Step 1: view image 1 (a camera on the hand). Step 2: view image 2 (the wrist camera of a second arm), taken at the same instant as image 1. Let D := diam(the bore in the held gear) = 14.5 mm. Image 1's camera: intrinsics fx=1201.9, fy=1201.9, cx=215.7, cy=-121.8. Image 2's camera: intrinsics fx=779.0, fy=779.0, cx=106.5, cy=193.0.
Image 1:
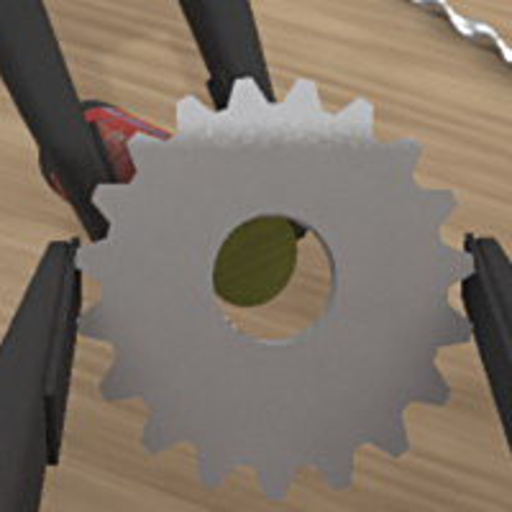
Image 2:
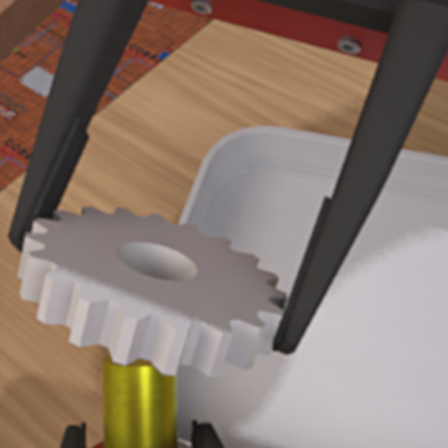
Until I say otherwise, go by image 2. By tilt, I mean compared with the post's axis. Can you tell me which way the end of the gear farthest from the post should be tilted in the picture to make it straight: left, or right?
Left
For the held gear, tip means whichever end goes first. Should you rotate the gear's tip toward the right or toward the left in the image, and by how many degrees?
Toward the right, 14.6°
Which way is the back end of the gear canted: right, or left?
It's canted right.
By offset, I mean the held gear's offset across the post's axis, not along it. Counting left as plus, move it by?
2 mm
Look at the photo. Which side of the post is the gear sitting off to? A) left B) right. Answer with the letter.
B
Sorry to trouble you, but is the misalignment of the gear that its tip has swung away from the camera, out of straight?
Yes
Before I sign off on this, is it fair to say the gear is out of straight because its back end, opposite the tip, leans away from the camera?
No
